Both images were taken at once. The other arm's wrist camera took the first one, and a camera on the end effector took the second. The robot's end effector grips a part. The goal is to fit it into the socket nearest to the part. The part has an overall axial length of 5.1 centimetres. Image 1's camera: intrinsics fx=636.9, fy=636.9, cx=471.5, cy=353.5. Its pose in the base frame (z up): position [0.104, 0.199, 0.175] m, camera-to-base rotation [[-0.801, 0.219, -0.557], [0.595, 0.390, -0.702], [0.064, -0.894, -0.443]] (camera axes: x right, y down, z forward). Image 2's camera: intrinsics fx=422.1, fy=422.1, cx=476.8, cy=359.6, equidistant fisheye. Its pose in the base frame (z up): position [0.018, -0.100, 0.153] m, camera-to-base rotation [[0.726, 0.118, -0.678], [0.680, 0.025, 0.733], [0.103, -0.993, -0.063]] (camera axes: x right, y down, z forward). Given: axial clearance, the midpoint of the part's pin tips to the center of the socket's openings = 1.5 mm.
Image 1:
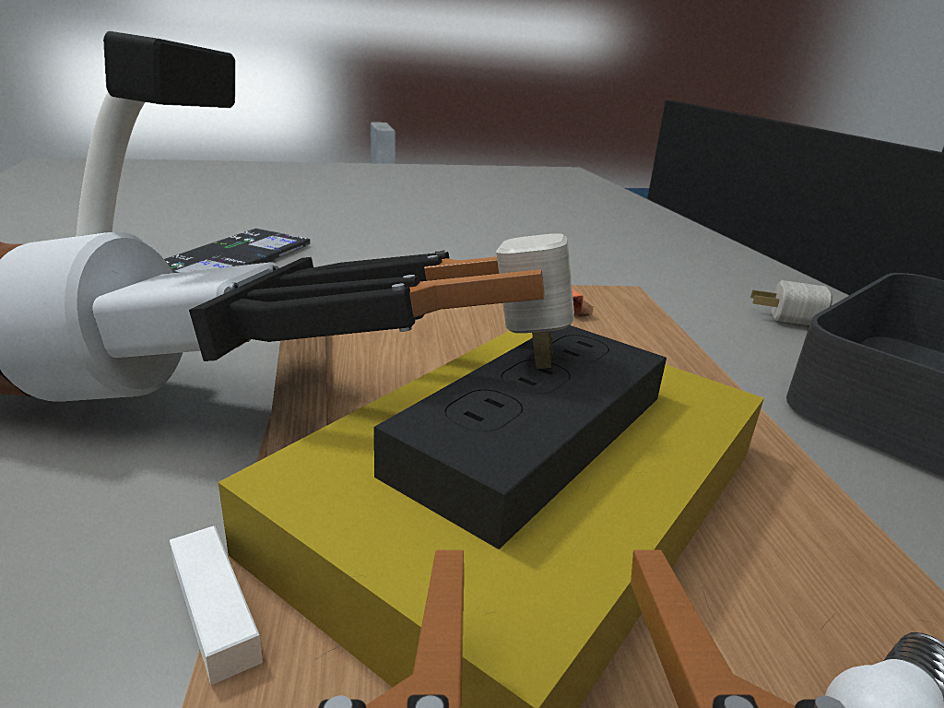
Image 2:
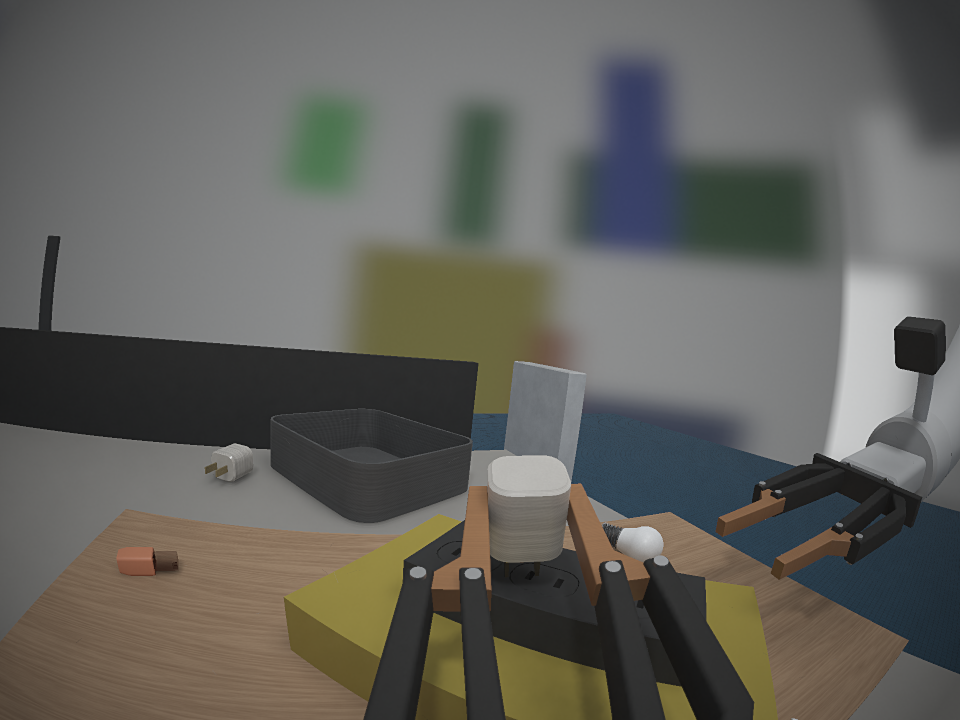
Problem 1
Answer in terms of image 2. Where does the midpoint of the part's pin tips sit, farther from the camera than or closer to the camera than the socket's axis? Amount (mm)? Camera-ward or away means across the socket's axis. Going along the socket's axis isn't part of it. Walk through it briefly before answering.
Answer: Image 2: tip at (521, 572), socket at (544, 579)
Image 1: tip at (544, 363), socket at (536, 376)
Let g be the gap along the axis, d the offset away from image 2's camera, and s the offset to the right in image 2
s ≈ -10.2 mm
In image 2 it looks 1.3 mm out along the axis: 0.85 g + 0.53 d + 0.02 s = 1.3
In image 1 it looks 3.0 mm across the axis (right is positive): 0.97 d - 0.24 s = 3.0
Solving: g = 1.4 mm, d = 0.6 mm
Answer: Farther, 0.6 mm

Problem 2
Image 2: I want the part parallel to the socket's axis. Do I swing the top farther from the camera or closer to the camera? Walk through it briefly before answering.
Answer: If it were straight, the part would be seen about 59° from end-on
It's seen about 45° from end-on
Its top leans 59 - 45 = 14° closer to the camera, so its tip points farther from the camera
Answer: Farther

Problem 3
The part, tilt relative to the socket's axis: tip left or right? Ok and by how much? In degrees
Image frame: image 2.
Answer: Right, 3°

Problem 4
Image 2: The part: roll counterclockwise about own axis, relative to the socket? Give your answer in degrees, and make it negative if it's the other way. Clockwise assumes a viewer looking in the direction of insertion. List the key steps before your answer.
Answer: Across its tip, its midline runs from (504, 572) to (537, 571)
Matched to the socket, that would run from (505, 567) to (536, 577)
So it's rolled about 28° counterclockwise
Answer: 28

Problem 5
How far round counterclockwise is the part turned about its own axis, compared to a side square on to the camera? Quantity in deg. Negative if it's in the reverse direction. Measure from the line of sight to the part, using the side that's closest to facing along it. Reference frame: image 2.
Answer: 8
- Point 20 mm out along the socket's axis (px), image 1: (541, 330)
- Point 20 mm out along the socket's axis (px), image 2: (552, 538)
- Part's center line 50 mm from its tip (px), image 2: (528, 474)
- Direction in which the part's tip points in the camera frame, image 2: [0.00, 0.96, 0.28]
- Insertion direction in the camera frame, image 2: [-0.10, 0.99, 0.06]
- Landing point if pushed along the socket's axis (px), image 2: (520, 575)
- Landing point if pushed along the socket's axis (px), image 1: (544, 366)

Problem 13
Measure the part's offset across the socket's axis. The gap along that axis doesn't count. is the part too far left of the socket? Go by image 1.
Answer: no

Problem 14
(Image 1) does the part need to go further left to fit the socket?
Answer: yes

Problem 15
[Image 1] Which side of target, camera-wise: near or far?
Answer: Far.

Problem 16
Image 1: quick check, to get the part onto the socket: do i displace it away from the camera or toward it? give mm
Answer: toward the camera, 9.8 mm
